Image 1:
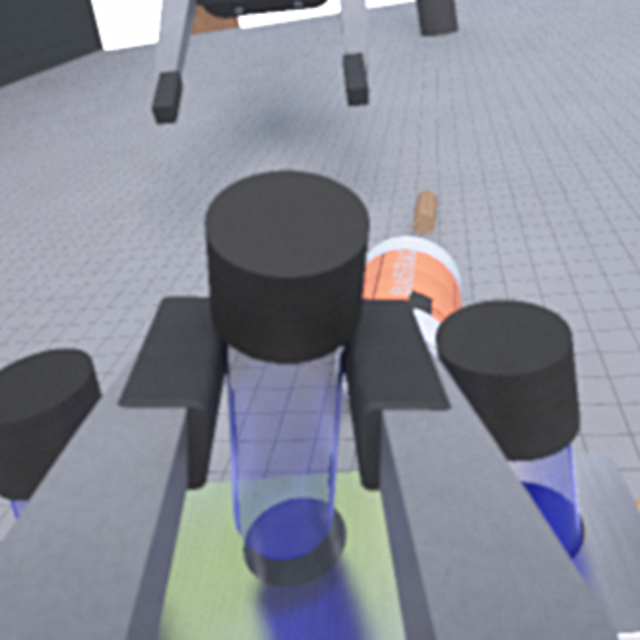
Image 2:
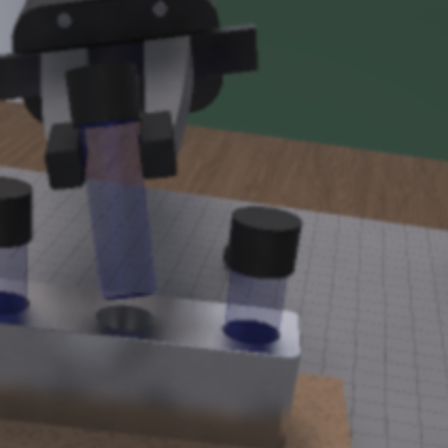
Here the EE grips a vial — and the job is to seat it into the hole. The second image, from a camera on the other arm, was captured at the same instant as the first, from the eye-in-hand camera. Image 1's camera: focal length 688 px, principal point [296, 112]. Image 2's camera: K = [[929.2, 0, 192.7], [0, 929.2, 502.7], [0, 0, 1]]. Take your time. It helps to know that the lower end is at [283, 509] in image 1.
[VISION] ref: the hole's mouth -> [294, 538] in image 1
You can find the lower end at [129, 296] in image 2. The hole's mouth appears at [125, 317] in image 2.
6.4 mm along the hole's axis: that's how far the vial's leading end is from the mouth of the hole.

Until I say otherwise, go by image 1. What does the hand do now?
Swing the vial's tail end 7° to the left and 19° further from the camera, pivoting on its lower end. Move the vial 1 mm to the right. Then guide it straight in.
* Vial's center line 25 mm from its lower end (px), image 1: [284, 411]
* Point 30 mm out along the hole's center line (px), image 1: [260, 381]
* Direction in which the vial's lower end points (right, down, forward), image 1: [-0.02, 0.86, 0.51]
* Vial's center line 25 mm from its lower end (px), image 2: [117, 206]
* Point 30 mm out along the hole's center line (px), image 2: [131, 216]
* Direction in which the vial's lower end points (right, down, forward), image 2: [0.11, 0.95, 0.31]
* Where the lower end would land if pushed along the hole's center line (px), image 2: [128, 316]
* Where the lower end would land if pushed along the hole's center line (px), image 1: [290, 541]
